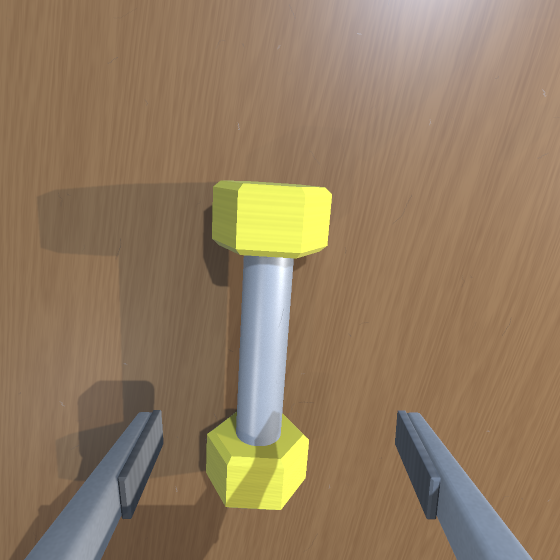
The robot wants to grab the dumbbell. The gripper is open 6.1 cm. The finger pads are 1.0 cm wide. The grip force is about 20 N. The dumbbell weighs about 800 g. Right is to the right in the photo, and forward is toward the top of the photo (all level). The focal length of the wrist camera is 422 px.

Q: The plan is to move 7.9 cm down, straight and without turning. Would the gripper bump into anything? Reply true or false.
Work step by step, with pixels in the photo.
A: Path of the gripper's tip: (279, 426) to (279, 322)
Height above the table: 12.5 cm to 4.6 cm
Nothing is in the way.
Answer: false

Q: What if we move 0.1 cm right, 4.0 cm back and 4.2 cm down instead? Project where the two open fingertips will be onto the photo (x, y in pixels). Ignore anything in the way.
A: (203, 456) and (363, 456)

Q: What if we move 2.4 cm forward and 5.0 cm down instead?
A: (195, 287) and (363, 288)
